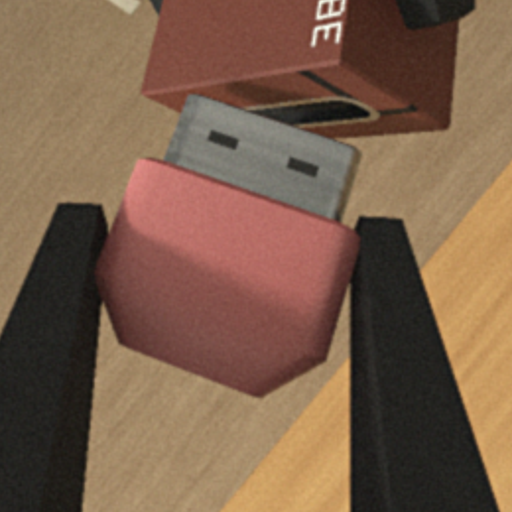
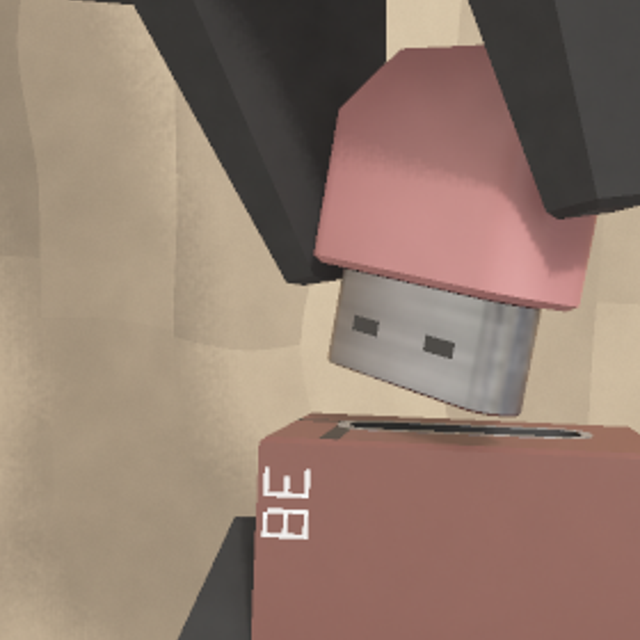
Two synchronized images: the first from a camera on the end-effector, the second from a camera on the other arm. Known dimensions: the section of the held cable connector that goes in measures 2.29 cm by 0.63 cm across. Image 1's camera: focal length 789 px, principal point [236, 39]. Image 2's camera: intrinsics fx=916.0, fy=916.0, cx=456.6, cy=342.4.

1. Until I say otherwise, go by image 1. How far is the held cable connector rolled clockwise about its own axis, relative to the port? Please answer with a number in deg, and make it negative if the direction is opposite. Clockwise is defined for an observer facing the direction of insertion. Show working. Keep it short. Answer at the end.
Across its leading end, its midline runs from [188, 96] to [362, 154]
Matched to the port, that would run from [215, 120] to [344, 131]
So it's rolled about 44° clockwise
Answer: 44
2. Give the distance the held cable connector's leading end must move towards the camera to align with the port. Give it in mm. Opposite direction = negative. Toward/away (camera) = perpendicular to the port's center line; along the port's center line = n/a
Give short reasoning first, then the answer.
Image 1: leading end at [274, 125], port at [294, 115]
Image 2: leading end at [417, 386], port at [465, 429]
Let g be the gap along the axis, d the offset away from image 1's camera, and s the offset to the right in image 1
s ≈ -2.4 mm
In image 1 it looks 1.7 mm out along the axis: 0.95 g + 0.31 d = 1.7
In image 2 it looks -4.6 mm across the axis (right is positive): 0.7 d - 0.71 s = -4.6
Solving: g = 4.7 mm, d = -9.0 mm
Answer: -9.0
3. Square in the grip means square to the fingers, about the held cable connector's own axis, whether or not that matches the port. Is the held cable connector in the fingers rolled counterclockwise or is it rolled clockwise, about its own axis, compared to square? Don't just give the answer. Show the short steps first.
Across its leading end, its midline runs from [188, 96] to [362, 154]
Square in the fingers, that would run from [188, 95] to [361, 155]
So it's rolled about 2° counterclockwise
Answer: Counterclockwise
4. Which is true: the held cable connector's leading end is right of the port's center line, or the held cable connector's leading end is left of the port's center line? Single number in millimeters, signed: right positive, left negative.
-2.4
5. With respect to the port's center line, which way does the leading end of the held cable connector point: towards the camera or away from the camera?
Towards
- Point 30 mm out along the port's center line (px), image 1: [256, 343]
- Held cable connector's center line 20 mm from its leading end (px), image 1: [220, 282]
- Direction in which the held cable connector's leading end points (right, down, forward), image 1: [0.33, -0.89, 0.32]
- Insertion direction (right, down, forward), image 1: [0.19, -0.90, 0.38]
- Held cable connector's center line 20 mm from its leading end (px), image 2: [457, 170]
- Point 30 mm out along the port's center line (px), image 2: [477, 131]
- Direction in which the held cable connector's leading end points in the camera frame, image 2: [-0.19, 0.98, 0.09]
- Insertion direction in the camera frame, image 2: [-0.04, 1.00, 0.02]
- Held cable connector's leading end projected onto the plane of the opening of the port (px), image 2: [415, 437]
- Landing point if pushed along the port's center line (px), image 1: [280, 90]
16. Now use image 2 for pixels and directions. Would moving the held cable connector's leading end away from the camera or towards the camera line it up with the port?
Away
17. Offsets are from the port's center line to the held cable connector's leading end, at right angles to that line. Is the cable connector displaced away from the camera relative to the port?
No
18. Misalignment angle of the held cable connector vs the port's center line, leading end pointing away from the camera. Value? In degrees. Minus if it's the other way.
4
